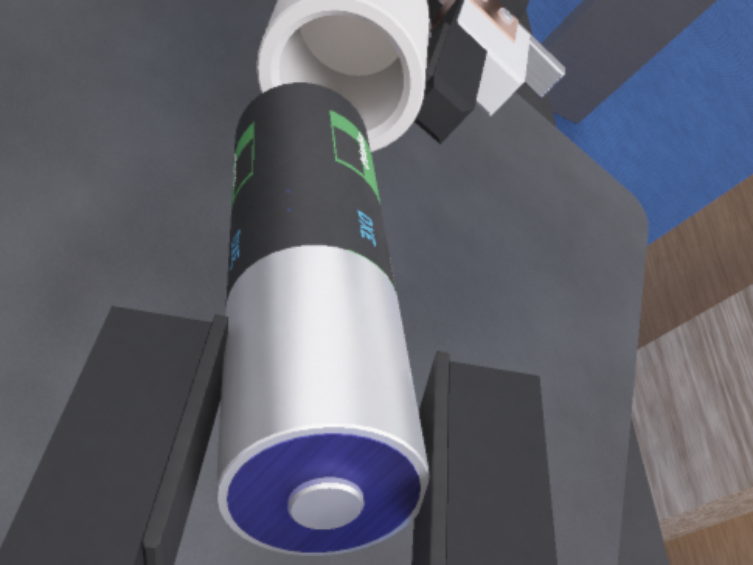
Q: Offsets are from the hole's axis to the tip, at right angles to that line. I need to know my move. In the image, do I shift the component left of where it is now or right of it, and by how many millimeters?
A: Right of it, 4 mm
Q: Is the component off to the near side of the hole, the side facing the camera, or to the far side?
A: far
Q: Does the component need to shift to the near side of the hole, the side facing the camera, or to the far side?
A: near
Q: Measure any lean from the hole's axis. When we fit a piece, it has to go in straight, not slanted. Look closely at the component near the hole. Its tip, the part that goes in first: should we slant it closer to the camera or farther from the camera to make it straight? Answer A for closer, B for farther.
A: A
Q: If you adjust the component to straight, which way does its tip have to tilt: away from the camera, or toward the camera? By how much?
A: Toward the camera, 4 degrees
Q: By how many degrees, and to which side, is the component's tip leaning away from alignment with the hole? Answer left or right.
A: 9 degrees, left
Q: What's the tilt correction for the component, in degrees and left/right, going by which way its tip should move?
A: 9° right
